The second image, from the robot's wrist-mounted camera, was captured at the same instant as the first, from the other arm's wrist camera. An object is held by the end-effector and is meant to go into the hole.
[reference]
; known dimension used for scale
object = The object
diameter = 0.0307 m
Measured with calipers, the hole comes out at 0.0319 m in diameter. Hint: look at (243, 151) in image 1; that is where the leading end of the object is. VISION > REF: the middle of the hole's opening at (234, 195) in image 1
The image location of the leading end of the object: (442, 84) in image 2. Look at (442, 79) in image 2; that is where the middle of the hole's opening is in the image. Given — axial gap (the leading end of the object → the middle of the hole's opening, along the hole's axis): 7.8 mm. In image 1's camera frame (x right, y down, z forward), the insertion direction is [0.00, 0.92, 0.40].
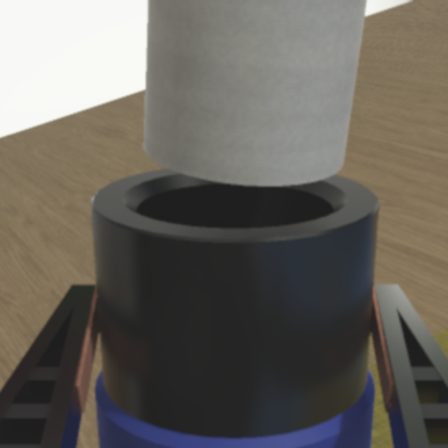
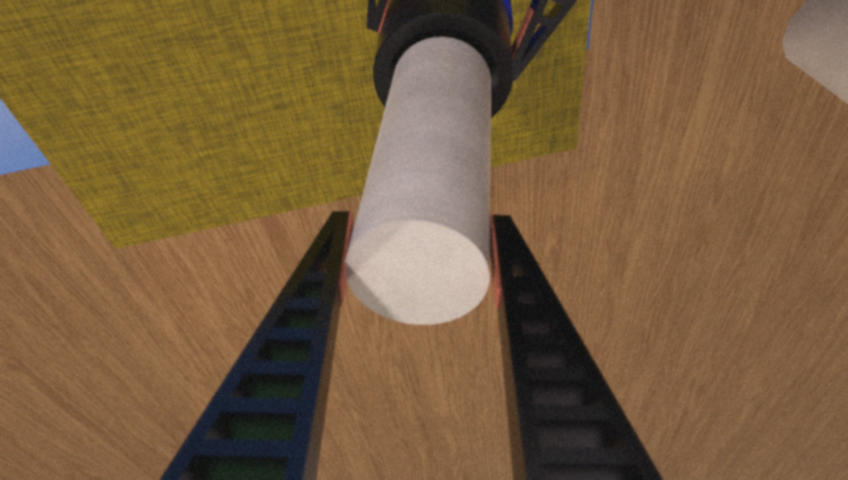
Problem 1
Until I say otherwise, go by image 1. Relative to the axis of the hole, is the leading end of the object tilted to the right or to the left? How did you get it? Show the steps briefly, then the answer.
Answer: Leading end at (243, 151)
20 mm back along its center line: (255, 14)
If it were straight, that would be at (244, 12)
The difference has a component of 11.2 px to the right
At about 6.99 px/mm, that's 11.2 / 6.99 = 1.6 mm
Its back end leans asin(1.6 / 20) = 5° that way, so its leading end points to the left
Answer: left
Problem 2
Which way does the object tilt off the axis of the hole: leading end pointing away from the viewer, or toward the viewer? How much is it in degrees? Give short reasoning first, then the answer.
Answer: If it were straight, the object would be seen about 78° from end-on
It's seen about 73° from end-on
Its back end leans 78 - 73 = 5° toward the viewer, so its leading end points away from the viewer
Answer: 5° away
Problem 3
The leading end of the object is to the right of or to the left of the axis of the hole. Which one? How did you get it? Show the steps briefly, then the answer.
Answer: Leading end at (243, 151), hole at (234, 195)
Gap along the axis ≈ 7.8 mm
Pushed straight in, it lands at (243, 201)
Its miss has a component of 8.5 px to the right
Scale that way ≈ 6.29 px/mm
Offset = 8.5 / 6.29 = 1.4 mm
Answer: right
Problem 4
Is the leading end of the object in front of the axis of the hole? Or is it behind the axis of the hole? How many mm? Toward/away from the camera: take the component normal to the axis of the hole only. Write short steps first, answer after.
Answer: Image 1: leading end at (243, 151), hole at (234, 195)
Image 2: leading end at (442, 84), hole at (442, 79)
Let g be the gap along the axis, d the offset away from image 1's camera, and s the offset to the right in image 1
s ≈ 1.4 mm
In image 1 it looks 6.7 mm out along the axis: 0.97 g + 0.26 d = 6.7
In image 2 it looks 1.4 mm out along the axis: 0.55 g + 0.78 d - 0.28 s = 1.4
Solving: g = 7.8 mm, d = -3.2 mm
Answer: 3.2 mm in front
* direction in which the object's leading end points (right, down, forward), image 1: [-0.08, 0.87, 0.48]
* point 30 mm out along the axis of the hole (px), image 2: (440, 137)
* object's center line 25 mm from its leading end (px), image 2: (436, 125)
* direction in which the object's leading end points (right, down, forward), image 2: [0.09, -0.66, 0.75]
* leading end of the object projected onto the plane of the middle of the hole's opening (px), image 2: (442, 70)
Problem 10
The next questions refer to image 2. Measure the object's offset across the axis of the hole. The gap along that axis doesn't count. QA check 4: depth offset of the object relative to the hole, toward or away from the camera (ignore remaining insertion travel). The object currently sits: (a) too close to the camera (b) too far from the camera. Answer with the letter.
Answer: a
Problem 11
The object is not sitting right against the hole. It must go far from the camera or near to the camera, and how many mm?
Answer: Far from the camera, by 3.5 mm.
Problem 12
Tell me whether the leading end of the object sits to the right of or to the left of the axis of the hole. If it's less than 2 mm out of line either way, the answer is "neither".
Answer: neither
